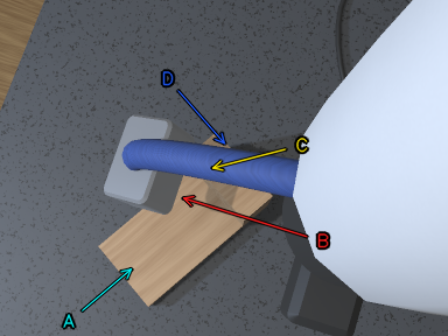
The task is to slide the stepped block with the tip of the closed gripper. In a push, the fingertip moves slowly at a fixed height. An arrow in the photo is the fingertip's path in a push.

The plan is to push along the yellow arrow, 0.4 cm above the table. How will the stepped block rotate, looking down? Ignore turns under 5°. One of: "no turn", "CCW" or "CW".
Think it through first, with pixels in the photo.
The push goes from [285, 149] to [213, 167].
In the photo, it goes mostly left.
The center of mass is at [203, 207].
The push's line passes above the center of mass.
Pushing left, above the center of mass, turns it counterclockwise.
Answer: CCW
